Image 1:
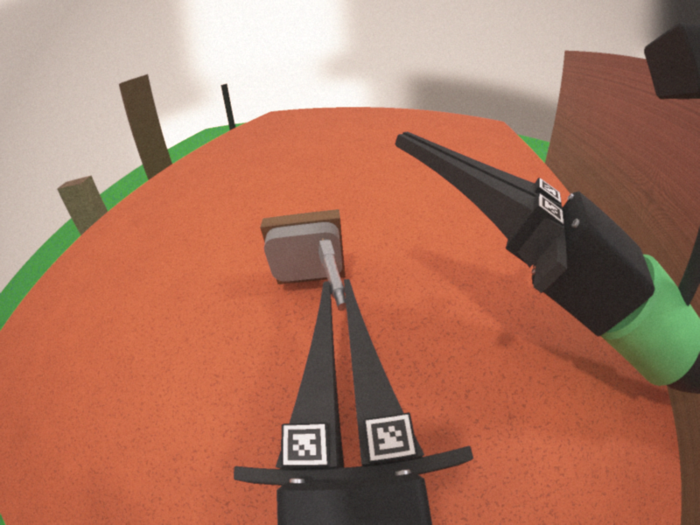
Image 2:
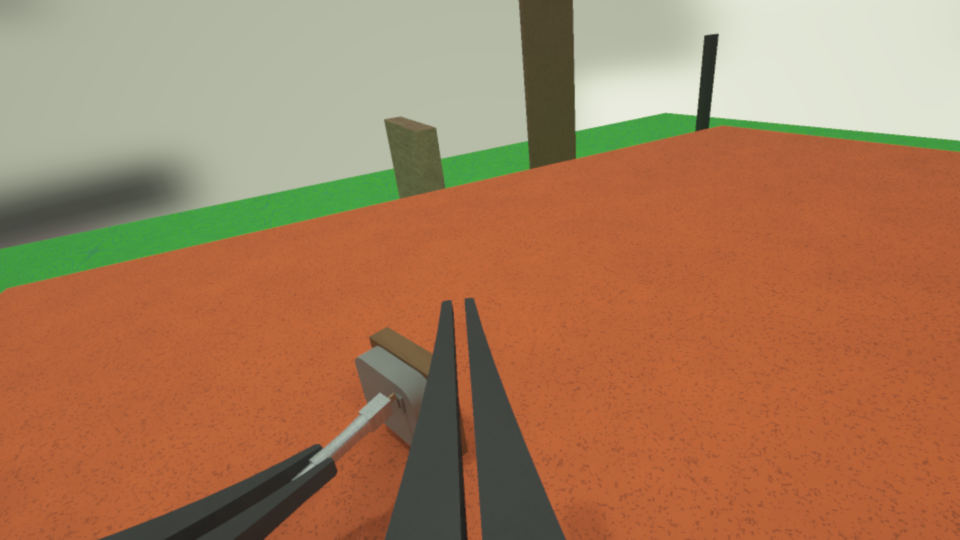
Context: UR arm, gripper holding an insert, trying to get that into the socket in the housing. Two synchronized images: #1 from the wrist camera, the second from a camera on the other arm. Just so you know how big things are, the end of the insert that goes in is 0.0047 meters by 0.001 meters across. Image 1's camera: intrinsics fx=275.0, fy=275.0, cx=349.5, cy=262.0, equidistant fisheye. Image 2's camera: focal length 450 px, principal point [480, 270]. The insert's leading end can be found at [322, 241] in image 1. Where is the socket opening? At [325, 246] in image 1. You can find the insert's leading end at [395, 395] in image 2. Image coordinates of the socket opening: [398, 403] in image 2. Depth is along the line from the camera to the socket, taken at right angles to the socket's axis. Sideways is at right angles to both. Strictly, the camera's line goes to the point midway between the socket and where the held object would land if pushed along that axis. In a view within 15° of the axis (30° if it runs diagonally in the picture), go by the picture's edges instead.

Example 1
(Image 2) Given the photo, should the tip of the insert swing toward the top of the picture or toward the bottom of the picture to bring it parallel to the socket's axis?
down

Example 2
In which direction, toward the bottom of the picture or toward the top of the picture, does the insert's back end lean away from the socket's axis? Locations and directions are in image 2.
down

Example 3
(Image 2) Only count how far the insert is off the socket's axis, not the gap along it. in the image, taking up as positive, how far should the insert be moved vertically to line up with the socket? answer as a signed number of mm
-4 mm

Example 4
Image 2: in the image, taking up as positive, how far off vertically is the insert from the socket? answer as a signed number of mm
+4 mm

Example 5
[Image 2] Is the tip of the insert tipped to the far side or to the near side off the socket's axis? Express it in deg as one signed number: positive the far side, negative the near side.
+4

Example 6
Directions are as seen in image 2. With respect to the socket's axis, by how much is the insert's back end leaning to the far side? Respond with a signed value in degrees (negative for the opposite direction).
-4

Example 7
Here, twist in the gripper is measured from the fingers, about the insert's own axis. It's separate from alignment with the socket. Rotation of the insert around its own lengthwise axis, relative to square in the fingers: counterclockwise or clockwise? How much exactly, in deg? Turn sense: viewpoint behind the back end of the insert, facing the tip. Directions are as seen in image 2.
Can't tell exactly from this view: somewhere between 28° clockwise and 11° counterclockwise. A closer look or another angle would help.

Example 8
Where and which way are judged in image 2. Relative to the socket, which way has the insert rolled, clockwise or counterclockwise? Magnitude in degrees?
Unclear from this view: probably between 16° clockwise and 22° counterclockwise. A closer look or another angle would help.

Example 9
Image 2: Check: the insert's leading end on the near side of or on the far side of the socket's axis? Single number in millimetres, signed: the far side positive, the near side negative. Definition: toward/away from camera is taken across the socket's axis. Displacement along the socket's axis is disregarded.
-2

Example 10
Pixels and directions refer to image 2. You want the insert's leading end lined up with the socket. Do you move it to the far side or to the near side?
far side
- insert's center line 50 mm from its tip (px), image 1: [339, 297]
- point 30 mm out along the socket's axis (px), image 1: [326, 276]
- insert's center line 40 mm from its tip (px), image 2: [328, 456]
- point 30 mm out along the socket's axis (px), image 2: [344, 441]
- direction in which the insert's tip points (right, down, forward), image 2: [0.59, -0.47, 0.66]
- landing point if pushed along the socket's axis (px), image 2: [395, 395]
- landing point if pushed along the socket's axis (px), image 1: [322, 240]
